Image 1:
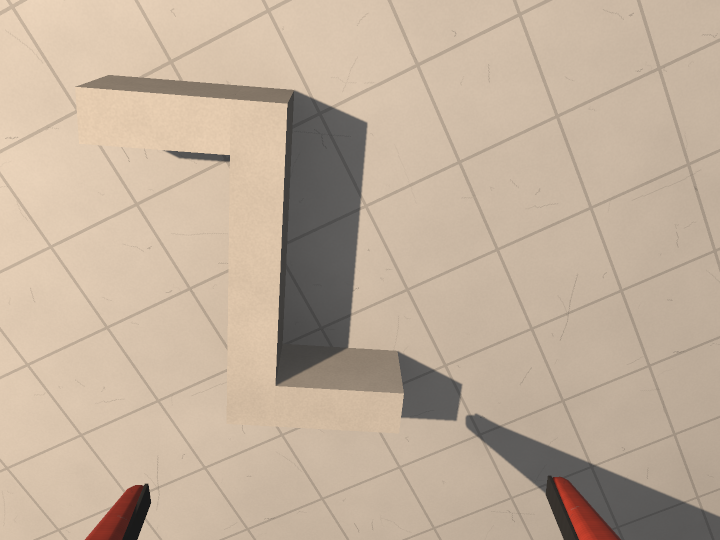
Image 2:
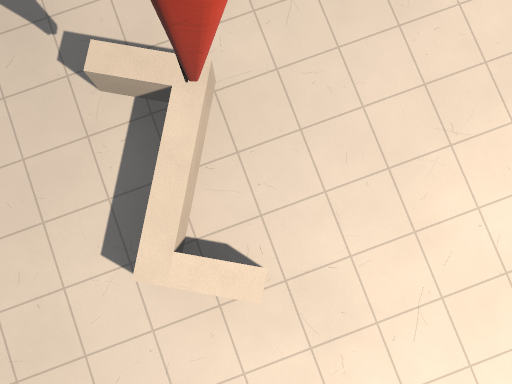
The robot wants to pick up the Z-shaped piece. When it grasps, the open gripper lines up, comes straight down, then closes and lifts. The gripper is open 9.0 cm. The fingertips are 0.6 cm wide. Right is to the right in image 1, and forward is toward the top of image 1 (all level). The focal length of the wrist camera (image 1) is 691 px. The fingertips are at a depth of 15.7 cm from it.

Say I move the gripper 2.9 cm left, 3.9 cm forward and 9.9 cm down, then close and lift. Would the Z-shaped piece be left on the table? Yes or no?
No

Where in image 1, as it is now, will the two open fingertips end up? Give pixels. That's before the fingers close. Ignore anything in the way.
(126, 204) and (393, 201)
